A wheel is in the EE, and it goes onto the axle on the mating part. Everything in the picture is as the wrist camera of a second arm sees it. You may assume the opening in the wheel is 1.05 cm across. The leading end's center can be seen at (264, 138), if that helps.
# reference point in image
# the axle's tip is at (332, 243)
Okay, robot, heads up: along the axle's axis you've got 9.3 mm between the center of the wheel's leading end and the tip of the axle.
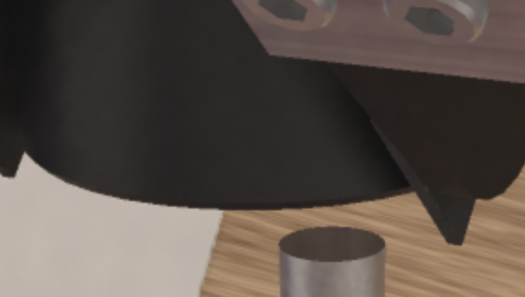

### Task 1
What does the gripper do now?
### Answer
Shift the wheel 5.4 mm right and 0.7 mm farther from the camera. Then guide it straight on.
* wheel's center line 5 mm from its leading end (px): (262, 77)
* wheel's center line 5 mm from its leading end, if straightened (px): (262, 77)
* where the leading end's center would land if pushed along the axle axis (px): (267, 247)
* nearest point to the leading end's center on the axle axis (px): (330, 135)
